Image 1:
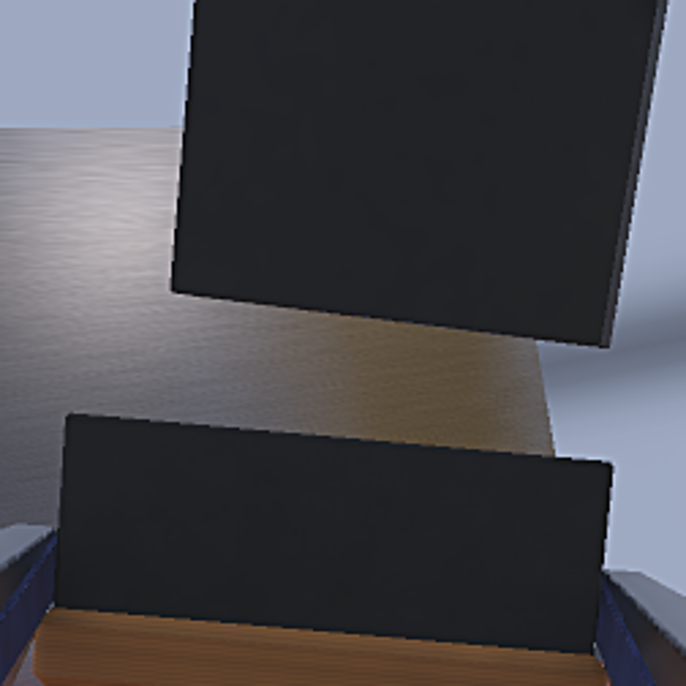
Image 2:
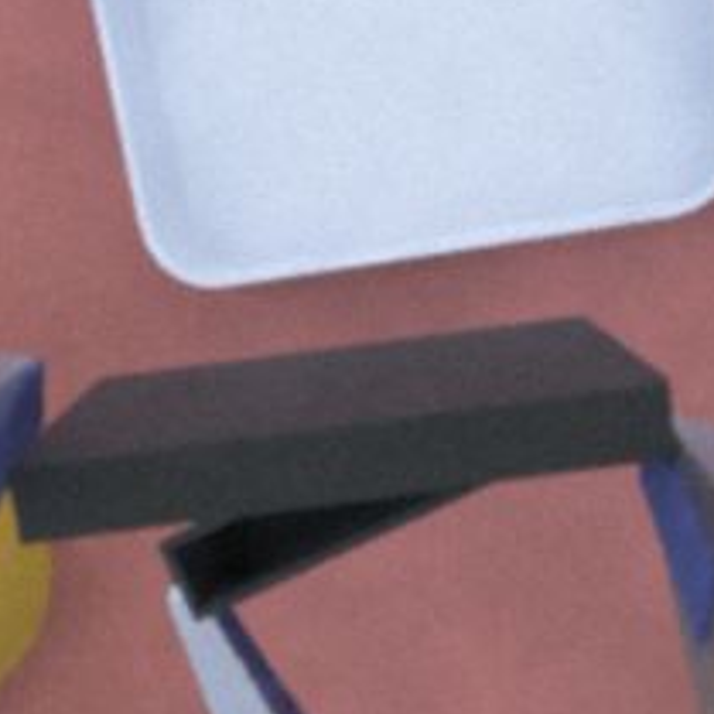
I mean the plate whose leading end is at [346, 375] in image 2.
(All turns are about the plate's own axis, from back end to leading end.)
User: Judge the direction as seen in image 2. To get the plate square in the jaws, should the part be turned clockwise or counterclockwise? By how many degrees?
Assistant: 13° clockwise
